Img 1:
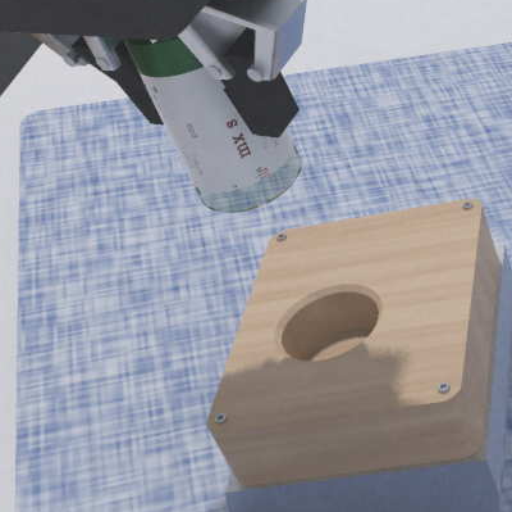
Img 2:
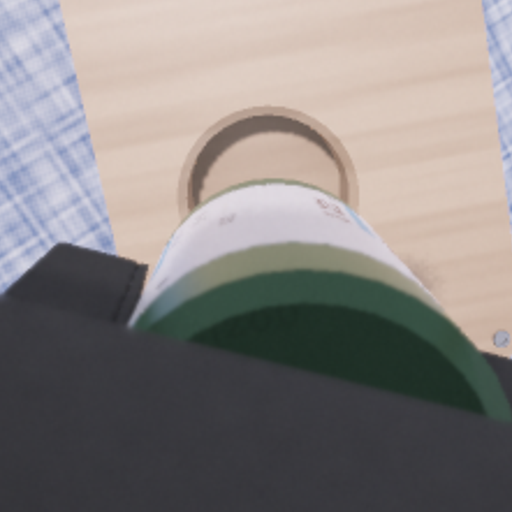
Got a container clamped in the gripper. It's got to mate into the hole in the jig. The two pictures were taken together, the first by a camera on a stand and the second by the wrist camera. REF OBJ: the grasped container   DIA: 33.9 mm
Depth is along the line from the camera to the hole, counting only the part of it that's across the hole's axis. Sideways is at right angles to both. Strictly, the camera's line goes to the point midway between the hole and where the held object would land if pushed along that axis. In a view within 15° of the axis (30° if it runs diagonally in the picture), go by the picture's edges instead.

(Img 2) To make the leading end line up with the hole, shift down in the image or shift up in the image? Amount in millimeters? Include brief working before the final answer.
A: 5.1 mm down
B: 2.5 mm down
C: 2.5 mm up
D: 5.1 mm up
Leading end at [272, 292], hole at [268, 198]
Gap along the axis ≈ 64.3 mm
Pushed straight in, it lands at [262, 221]
Its miss has a component of 23.1 px down in the image
Scale that way ≈ 4.5 px/mm
Offset = 23.1 / 4.5 = 5.1 mm
Final answer: D
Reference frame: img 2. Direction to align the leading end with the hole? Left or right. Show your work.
Leading end at [272, 292], hole at [268, 198]
Gap along the axis ≈ 64.3 mm
Pushed straight in, it lands at [262, 221]
Its miss has a component of 6.7 px left
Scale that way ≈ 4.54 px/mm
Offset = 6.7 / 4.54 = 1.5 mm
Final answer: right
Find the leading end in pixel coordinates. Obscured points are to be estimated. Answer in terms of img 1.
[253, 183]
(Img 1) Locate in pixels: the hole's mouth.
[328, 321]
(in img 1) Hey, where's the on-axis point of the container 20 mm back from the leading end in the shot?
[230, 131]
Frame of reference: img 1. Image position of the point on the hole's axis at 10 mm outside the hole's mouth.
[318, 300]
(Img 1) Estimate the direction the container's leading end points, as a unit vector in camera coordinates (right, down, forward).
[0.24, 0.79, 0.57]
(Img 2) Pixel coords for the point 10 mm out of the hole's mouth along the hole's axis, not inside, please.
[270, 204]
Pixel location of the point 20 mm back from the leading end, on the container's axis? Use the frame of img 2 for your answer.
[278, 331]
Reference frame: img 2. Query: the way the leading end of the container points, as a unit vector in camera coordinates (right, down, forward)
[-0.06, -0.20, 0.98]
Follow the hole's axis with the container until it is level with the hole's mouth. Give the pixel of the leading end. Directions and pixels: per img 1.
[319, 331]
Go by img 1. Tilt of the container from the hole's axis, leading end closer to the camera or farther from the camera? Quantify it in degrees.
0 deg
